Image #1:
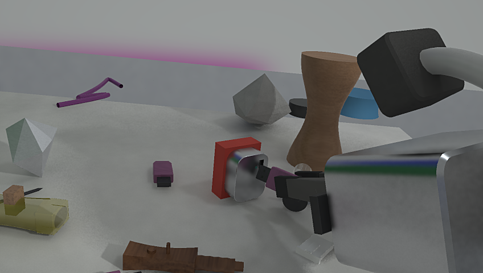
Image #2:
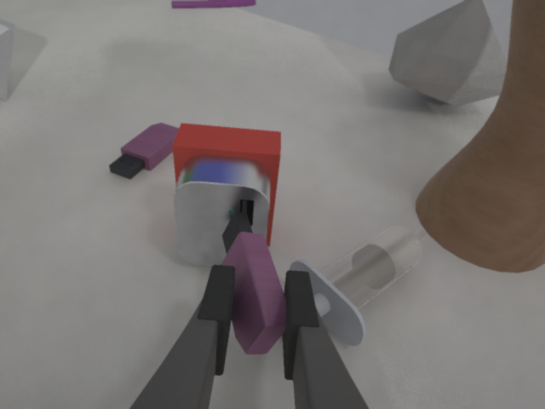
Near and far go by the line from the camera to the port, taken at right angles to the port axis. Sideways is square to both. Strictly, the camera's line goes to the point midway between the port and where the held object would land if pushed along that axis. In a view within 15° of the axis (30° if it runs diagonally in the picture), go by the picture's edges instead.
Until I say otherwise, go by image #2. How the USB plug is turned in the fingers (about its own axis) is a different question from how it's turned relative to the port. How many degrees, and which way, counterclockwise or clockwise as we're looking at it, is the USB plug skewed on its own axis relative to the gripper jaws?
21.9 degrees clockwise
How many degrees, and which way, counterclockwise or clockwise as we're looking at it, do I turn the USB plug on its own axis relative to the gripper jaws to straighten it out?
21.9 degrees counterclockwise
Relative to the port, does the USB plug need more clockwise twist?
No.
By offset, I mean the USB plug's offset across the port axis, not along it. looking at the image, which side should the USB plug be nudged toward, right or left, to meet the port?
right
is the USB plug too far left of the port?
yes
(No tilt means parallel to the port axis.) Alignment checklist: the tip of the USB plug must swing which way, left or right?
right
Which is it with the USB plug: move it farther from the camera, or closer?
Move it closer to the camera, 2.9 mm.
